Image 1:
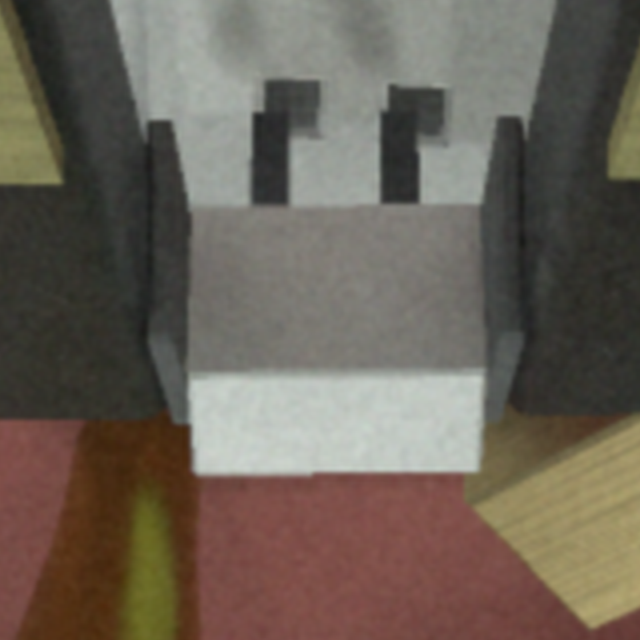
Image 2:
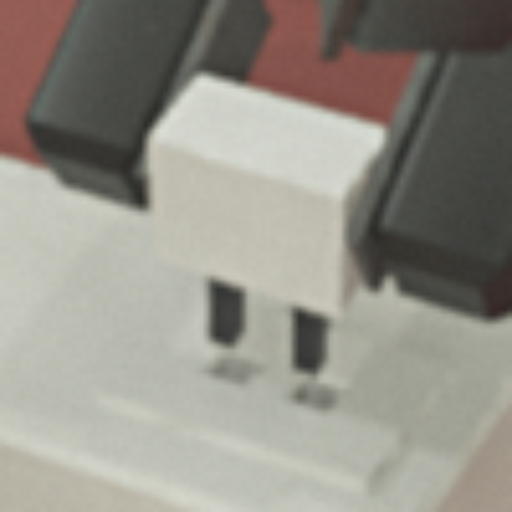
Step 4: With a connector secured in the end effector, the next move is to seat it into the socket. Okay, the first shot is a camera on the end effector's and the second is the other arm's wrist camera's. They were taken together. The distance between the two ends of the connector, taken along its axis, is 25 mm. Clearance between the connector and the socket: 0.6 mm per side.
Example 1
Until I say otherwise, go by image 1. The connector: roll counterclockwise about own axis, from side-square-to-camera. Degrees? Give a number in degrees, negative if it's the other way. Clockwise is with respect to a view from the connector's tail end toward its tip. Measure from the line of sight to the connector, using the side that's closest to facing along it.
0
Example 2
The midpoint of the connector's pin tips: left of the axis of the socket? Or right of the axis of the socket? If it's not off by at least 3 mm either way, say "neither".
neither
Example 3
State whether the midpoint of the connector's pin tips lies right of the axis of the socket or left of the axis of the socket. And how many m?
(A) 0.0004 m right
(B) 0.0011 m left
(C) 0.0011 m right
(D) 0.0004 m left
B
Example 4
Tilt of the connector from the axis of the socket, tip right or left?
left
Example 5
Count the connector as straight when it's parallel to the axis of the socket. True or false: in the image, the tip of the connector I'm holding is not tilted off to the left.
False
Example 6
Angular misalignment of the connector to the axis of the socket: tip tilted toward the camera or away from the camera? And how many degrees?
toward, 7°
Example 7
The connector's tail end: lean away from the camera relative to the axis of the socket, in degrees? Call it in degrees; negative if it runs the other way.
7
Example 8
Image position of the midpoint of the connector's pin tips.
(334, 124)
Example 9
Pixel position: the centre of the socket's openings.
(352, 111)
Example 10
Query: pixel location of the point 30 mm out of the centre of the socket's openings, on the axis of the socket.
(326, 432)
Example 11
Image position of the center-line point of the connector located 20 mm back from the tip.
(336, 365)
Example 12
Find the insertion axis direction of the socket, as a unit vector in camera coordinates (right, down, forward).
[0.06, -0.78, 0.62]
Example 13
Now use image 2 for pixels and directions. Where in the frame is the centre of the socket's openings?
(275, 377)
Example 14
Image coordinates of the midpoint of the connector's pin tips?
(267, 351)
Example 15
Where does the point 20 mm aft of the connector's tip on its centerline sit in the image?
(268, 176)
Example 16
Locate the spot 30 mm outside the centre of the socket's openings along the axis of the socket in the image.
(278, 78)
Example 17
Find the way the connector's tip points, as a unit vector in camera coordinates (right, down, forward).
[0.04, 0.68, 0.73]
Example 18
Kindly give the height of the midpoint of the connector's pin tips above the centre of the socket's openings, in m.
0.0022 m
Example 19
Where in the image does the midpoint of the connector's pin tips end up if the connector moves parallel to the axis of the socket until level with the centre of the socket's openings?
(267, 371)
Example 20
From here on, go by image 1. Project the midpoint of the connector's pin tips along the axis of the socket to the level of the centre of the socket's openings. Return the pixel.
(336, 103)
